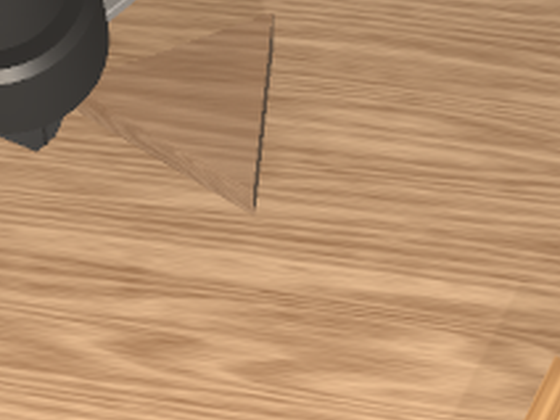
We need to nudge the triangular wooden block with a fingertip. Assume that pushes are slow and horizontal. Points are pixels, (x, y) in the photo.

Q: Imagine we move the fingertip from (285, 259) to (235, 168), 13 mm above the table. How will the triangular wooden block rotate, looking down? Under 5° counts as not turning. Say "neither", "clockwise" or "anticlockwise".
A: neither
